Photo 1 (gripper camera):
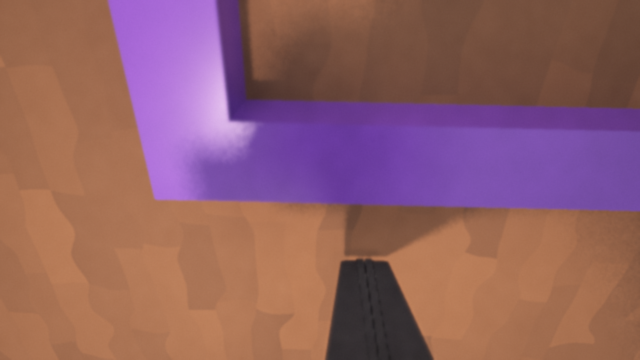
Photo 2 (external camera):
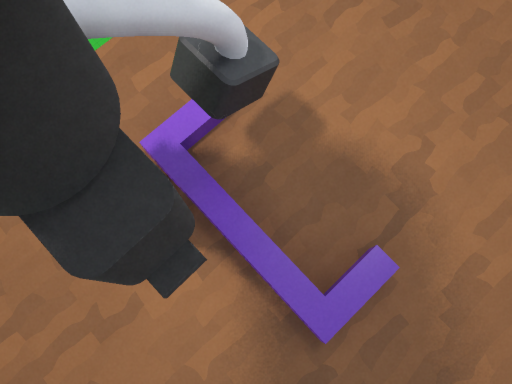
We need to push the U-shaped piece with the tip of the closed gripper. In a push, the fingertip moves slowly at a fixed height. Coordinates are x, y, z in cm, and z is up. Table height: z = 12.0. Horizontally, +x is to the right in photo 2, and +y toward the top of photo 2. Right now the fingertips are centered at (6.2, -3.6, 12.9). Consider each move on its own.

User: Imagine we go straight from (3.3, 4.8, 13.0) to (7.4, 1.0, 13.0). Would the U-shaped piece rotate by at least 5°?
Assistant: No.

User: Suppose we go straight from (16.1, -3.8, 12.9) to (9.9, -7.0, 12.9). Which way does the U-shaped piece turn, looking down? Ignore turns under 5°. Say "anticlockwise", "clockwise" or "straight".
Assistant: clockwise

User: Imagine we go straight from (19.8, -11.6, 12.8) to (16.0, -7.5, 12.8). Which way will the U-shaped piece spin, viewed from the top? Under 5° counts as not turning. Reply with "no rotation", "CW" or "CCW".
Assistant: no rotation

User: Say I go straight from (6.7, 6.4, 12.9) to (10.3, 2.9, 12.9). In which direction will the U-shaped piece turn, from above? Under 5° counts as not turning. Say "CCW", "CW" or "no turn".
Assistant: CW

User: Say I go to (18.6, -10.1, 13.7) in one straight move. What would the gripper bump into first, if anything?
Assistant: The U-shaped piece

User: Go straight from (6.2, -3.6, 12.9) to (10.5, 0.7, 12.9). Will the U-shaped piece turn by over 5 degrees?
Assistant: Yes.

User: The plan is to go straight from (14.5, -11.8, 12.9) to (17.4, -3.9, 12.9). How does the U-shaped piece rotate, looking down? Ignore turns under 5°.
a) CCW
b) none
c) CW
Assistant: a

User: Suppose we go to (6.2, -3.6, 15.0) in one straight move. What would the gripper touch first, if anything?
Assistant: Nothing

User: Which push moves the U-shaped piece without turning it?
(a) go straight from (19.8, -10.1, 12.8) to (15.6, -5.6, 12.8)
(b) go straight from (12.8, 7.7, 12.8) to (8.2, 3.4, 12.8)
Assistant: (a)

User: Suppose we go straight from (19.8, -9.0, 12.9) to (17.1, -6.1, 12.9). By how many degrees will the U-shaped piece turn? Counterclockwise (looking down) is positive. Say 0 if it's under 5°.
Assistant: 0
